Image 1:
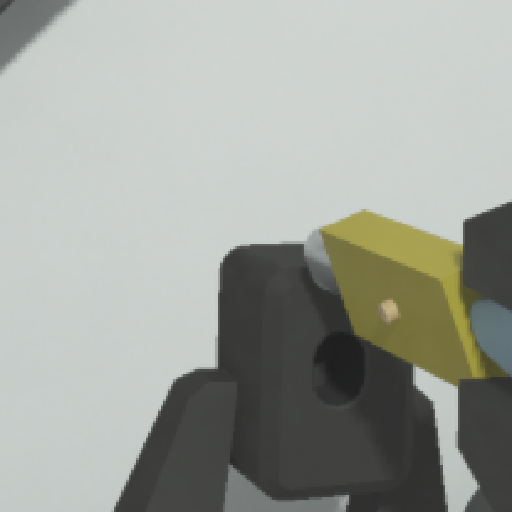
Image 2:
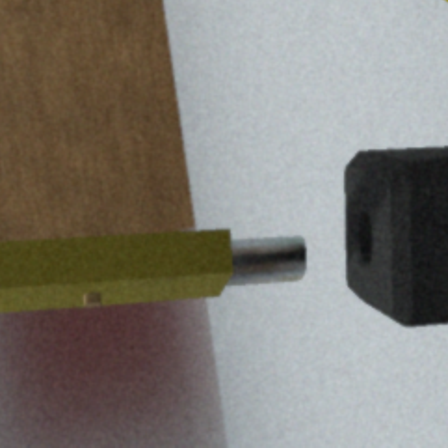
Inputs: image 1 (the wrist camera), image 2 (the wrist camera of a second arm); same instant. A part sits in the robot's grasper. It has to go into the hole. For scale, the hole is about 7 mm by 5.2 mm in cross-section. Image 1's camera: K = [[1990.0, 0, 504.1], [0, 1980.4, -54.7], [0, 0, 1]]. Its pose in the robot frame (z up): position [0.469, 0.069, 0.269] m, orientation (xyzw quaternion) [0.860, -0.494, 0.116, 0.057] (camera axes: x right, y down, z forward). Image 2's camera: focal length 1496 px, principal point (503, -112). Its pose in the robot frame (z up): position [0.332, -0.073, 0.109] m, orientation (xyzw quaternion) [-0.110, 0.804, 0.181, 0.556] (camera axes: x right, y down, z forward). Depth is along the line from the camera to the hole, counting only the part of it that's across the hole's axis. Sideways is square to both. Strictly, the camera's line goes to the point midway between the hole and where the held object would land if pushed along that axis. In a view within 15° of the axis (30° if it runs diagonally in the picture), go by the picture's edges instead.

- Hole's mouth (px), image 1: (340, 369)
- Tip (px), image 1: (327, 257)
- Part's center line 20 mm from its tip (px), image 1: (410, 294)
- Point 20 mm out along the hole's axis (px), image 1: (420, 417)
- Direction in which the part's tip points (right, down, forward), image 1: [-0.43, -0.01, 0.90]
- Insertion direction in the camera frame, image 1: [-0.42, -0.01, 0.91]
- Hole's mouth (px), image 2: (363, 237)
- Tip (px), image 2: (301, 258)
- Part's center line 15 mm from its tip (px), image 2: (159, 267)
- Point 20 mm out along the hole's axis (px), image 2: (161, 251)
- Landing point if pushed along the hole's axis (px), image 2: (338, 255)
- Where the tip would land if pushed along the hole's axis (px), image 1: (313, 250)
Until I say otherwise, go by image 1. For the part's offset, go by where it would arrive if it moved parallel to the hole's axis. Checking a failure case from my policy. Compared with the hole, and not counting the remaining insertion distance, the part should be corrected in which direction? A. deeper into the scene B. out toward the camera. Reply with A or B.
A
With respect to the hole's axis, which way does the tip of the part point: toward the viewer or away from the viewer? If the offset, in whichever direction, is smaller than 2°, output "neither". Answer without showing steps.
neither
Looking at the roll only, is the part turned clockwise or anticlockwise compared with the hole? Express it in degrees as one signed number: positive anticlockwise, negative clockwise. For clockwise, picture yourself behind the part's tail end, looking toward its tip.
21.3
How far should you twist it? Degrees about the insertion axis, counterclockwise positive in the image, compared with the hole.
-21.3
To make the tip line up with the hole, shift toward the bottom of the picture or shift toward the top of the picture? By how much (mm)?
8.7 mm down
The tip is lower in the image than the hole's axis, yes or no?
No
